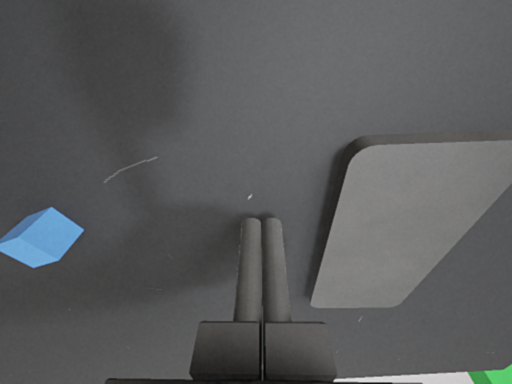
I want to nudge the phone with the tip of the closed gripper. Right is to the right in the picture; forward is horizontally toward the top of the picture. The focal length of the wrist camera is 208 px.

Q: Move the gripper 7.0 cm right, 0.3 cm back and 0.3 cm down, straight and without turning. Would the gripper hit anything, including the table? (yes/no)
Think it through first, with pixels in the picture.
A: Path of the gripper's tip: (261, 228) to (377, 229)
Height above the table: 0.5 cm to 0.2 cm
After 2.8 cm, a finger hits the phone at (331, 230).
Answer: yes

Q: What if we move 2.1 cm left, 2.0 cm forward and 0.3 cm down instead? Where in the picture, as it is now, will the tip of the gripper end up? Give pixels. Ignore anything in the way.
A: (221, 198)

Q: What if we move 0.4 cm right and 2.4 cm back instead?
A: (267, 252)
